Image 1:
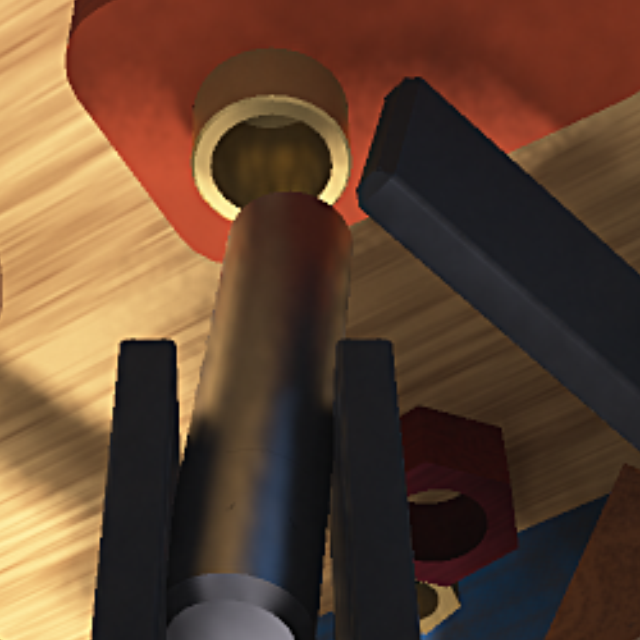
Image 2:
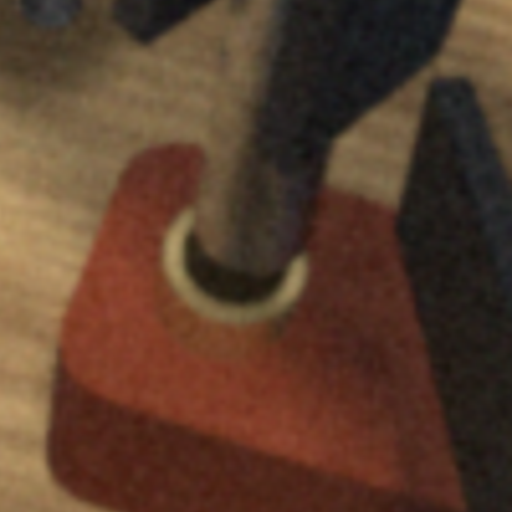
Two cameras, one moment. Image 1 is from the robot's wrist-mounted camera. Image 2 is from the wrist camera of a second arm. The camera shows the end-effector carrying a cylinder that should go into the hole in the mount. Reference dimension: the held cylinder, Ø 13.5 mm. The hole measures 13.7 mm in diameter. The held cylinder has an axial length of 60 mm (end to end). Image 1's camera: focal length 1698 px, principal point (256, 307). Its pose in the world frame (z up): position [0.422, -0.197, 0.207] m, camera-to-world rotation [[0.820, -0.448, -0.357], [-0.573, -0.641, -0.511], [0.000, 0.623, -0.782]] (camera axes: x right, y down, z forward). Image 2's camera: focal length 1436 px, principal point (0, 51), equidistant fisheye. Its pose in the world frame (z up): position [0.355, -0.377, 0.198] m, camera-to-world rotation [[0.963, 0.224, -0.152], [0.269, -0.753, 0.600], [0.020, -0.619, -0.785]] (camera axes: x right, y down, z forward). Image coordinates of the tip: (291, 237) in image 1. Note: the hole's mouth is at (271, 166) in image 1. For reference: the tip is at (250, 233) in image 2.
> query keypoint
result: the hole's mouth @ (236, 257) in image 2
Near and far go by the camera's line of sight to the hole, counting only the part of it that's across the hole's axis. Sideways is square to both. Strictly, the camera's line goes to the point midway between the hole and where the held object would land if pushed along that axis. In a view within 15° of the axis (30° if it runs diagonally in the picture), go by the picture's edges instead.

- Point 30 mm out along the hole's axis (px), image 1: (273, 336)
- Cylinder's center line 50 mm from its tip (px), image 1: (243, 558)
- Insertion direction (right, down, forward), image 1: [0.00, -0.62, 0.78]
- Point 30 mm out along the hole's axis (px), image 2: (280, 113)
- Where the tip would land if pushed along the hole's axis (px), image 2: (235, 278)
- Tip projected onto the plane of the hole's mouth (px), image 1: (290, 182)
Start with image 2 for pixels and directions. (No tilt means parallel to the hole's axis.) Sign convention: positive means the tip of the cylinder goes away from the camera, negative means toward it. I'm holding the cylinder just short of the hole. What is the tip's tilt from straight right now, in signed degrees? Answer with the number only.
-6
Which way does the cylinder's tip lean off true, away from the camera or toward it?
Toward
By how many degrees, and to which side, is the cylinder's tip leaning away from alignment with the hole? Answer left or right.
3 degrees, right
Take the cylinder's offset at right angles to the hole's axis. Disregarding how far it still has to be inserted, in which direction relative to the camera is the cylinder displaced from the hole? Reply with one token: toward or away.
toward
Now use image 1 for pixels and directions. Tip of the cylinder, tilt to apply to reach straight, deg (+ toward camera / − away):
4°
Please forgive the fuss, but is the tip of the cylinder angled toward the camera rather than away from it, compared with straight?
No
